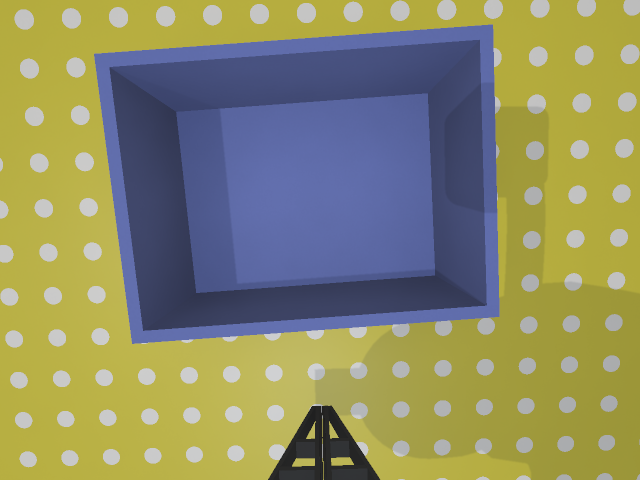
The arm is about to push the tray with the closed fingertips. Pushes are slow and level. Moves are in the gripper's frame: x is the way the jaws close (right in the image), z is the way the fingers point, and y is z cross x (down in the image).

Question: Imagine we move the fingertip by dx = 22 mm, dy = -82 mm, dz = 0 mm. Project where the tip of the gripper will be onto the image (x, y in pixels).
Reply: (368, 233)

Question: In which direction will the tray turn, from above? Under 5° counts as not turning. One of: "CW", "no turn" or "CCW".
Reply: CCW
